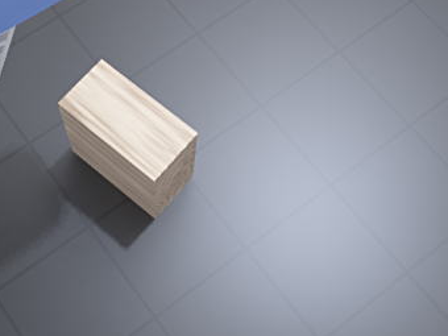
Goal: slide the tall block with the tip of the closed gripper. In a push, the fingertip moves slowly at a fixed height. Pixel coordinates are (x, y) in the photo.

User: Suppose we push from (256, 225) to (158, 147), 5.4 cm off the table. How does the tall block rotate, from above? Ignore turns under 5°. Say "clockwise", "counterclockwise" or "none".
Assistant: none
